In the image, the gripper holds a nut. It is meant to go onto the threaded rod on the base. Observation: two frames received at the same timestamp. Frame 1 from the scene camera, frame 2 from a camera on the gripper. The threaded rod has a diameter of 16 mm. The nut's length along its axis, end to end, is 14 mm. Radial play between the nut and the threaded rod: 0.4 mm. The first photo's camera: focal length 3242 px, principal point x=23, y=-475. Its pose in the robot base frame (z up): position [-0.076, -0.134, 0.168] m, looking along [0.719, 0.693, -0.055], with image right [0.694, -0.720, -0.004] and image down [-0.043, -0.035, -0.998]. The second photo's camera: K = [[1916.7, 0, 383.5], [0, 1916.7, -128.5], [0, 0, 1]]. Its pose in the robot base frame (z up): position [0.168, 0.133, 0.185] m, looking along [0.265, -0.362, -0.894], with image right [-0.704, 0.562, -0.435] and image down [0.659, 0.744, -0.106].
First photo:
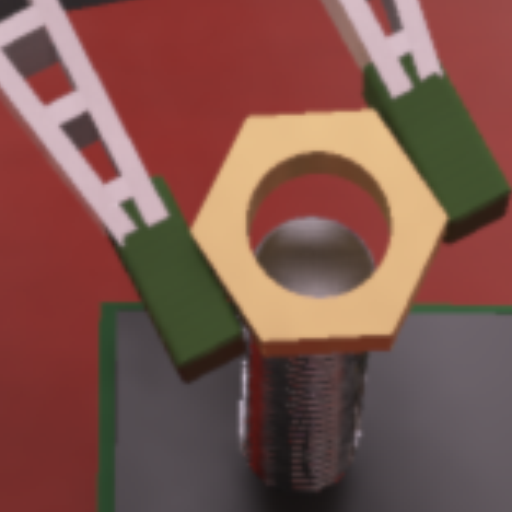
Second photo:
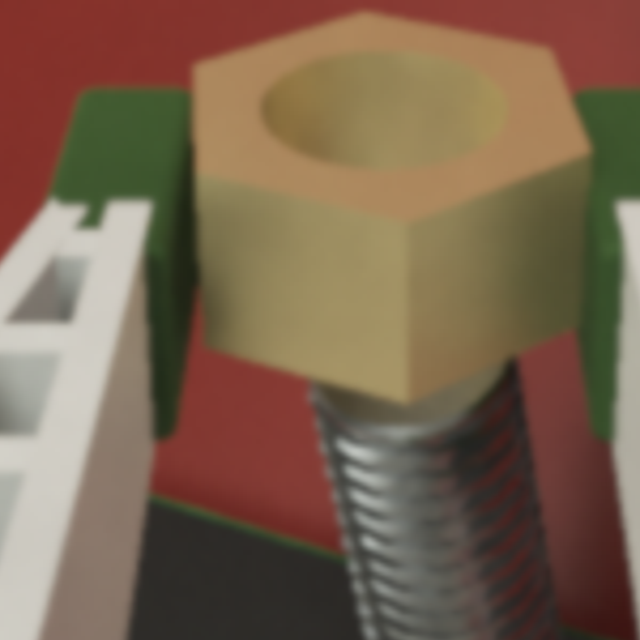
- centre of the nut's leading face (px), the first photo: x=319, y=244
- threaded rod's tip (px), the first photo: x=313, y=275
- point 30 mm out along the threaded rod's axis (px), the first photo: x=323, y=173
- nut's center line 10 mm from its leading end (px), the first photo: x=319, y=229
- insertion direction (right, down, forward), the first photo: [0.04, 0.57, 0.82]
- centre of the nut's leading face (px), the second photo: x=384, y=276
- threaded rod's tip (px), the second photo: x=409, y=350
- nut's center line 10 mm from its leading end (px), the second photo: x=384, y=152
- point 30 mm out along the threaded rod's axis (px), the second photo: x=345, y=20
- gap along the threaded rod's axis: 0.79 cm
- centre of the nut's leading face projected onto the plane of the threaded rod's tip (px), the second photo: x=399, y=355
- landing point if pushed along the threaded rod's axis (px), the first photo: x=317, y=269

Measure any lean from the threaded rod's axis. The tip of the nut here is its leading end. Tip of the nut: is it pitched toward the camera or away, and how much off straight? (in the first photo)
Away, 13.0°

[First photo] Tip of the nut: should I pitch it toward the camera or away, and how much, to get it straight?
Toward, 13.0°

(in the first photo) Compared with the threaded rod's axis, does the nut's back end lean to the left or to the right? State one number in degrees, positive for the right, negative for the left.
-1.4

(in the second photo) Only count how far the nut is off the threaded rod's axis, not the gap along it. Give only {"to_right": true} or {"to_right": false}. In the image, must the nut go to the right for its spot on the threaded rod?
{"to_right": true}

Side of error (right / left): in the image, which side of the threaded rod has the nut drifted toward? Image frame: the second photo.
Left
